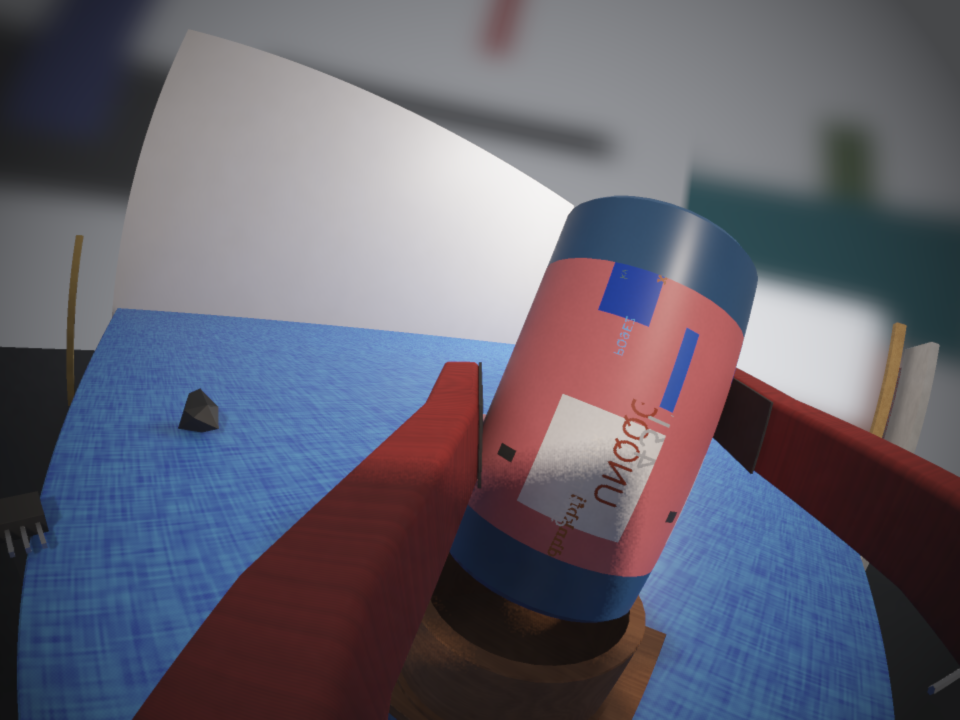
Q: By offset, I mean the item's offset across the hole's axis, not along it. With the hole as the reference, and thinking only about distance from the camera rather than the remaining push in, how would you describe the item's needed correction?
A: Closer to the camera

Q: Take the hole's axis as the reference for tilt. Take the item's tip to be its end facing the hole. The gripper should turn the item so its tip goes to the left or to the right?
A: So the tip goes to the right.

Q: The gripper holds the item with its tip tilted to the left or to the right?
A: The tip is tilted to the left.

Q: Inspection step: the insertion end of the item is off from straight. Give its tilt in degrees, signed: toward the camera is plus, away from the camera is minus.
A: 13°

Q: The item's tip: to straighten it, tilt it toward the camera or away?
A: Away, by 13°.

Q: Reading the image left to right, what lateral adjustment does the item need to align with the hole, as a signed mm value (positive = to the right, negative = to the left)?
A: +0.9 mm

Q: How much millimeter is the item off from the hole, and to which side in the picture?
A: 0.9 mm to the left

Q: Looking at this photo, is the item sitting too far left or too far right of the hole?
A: It's sitting too far left.
